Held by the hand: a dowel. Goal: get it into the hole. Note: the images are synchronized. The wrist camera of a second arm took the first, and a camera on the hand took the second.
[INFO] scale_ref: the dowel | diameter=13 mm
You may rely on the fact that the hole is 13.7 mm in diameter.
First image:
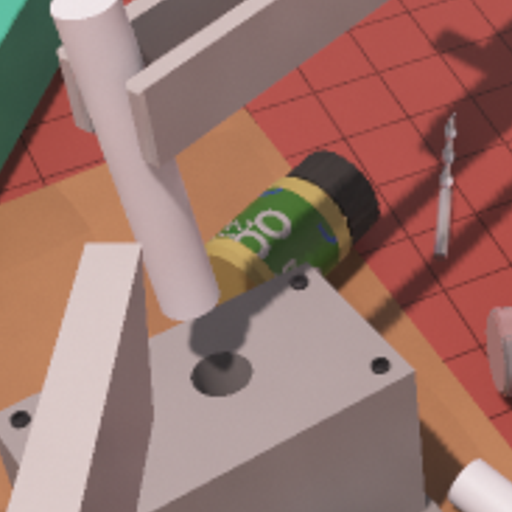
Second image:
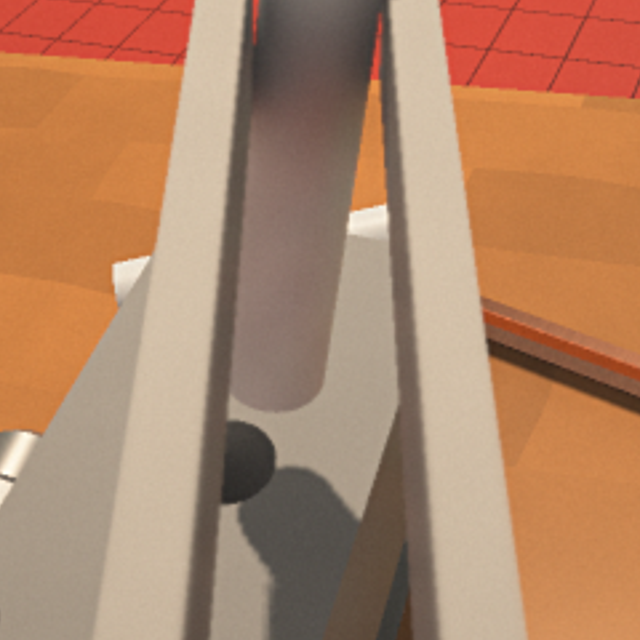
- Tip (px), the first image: (190, 299)
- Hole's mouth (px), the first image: (221, 374)
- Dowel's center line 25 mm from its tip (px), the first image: (158, 209)
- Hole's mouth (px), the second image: (225, 461)
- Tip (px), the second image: (273, 372)
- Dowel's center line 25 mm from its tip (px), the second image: (293, 218)
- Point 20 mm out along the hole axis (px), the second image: (220, 357)
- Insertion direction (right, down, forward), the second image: [-0.04, 0.84, 0.54]
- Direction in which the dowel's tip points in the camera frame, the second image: [-0.14, 0.86, 0.48]
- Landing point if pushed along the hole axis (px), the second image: (275, 466)
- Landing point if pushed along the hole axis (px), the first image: (202, 359)

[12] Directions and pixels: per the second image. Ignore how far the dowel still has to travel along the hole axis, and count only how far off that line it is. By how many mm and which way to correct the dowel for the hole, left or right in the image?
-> 7 mm left

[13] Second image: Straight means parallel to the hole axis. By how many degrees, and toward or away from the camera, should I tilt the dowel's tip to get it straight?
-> 2 degrees, away from the camera.

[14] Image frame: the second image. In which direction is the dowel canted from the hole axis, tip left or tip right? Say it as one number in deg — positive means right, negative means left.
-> -6

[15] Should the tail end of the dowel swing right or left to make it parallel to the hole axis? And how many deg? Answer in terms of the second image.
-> 6° left

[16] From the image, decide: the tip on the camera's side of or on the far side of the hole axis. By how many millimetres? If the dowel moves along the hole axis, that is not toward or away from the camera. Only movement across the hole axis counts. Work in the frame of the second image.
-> 1 mm to the camera's side

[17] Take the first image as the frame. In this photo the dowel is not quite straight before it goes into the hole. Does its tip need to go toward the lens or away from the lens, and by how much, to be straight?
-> Away from the lens, 3°
